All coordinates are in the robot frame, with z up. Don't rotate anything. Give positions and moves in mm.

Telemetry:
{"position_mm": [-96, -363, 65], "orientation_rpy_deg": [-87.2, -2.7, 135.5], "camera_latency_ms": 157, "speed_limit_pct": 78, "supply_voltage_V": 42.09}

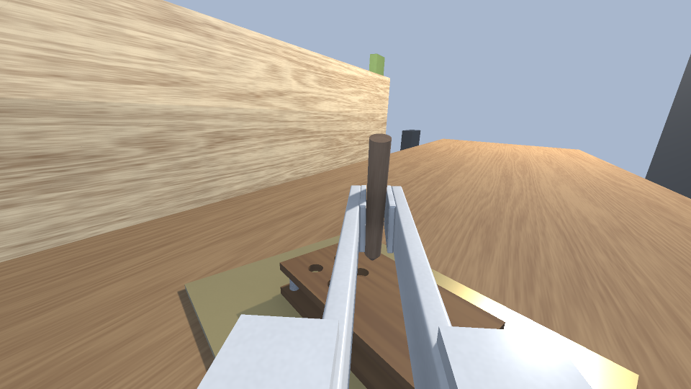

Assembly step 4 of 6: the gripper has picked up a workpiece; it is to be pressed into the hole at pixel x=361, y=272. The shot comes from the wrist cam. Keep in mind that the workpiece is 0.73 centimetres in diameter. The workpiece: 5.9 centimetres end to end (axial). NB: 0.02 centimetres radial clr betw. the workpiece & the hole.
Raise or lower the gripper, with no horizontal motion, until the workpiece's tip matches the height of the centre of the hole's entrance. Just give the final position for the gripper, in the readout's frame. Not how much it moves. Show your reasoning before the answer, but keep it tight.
Now at [-96, -363, 65]
Move by [0, 0, -15]
x: -96 + 0 = -96
y: -363 + 0 = -363
z: 65 - 15 = 50
Answer: [-96, -363, 50]
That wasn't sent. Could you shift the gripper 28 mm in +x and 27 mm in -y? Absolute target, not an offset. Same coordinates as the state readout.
[-68, -390, 65]
